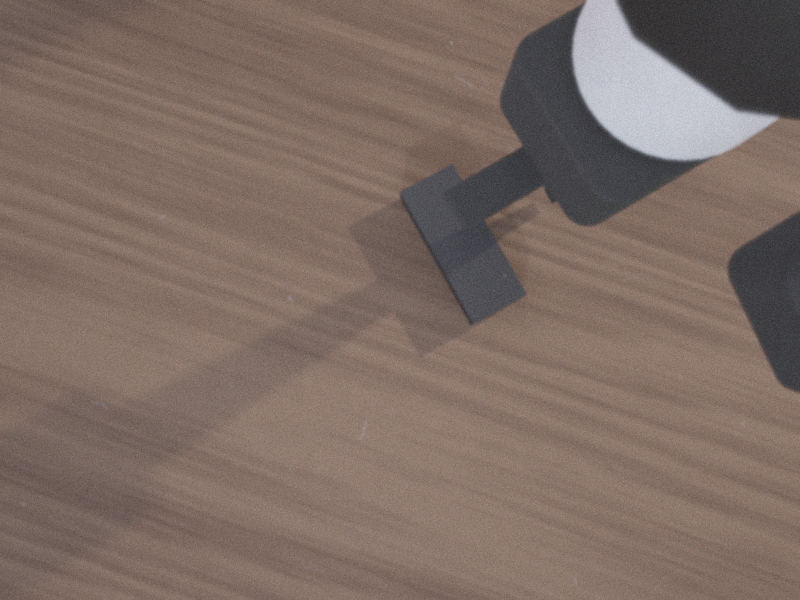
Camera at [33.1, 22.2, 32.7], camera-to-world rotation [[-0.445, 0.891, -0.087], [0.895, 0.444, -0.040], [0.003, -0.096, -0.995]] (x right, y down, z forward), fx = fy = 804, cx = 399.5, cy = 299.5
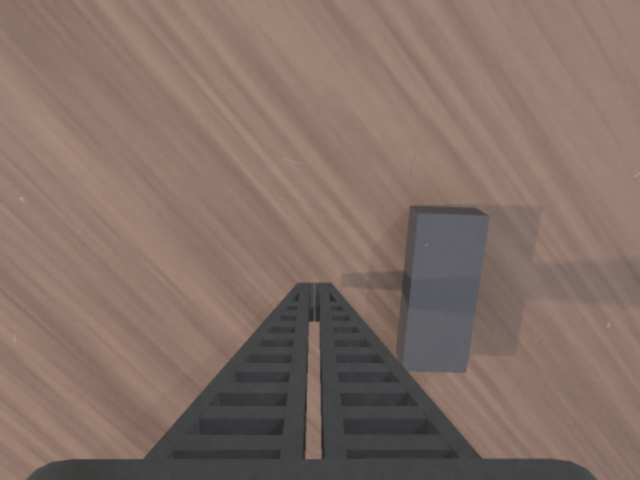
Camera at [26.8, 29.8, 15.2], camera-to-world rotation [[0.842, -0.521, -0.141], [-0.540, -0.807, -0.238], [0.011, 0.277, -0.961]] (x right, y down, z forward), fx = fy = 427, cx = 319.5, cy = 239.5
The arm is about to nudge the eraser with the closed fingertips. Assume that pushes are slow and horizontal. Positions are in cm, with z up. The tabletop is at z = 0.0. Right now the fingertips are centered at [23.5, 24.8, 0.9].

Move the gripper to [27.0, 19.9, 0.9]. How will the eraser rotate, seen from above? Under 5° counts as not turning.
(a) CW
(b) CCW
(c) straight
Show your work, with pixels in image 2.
The push goes from [314, 289] to [464, 343].
In image 2, it goes mostly right.
The center of mass is at [438, 290].
The push's line passes below the center of mass.
Pushing right, below the center of mass, turns it counterclockwise.
Answer: b
